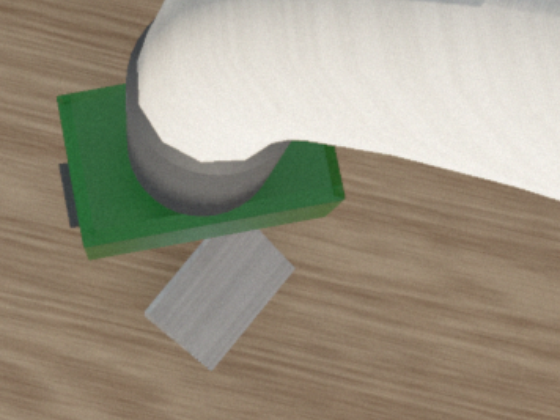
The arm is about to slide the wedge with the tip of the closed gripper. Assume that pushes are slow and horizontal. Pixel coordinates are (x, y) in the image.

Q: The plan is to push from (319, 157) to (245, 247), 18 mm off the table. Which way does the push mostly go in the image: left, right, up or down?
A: down

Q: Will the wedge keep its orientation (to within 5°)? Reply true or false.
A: true
